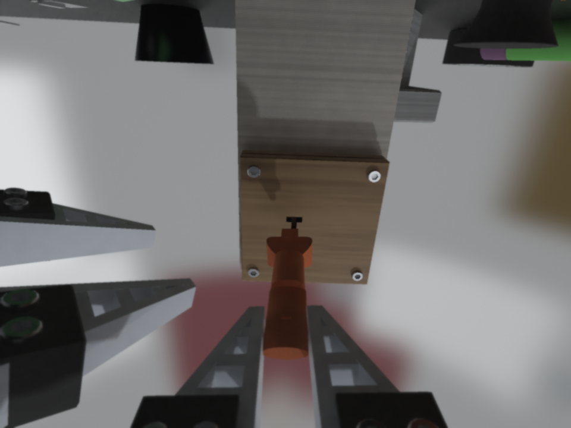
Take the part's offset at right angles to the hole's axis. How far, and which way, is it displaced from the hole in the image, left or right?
1.9 mm left

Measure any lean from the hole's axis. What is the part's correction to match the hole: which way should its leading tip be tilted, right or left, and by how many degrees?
Left, 3 degrees
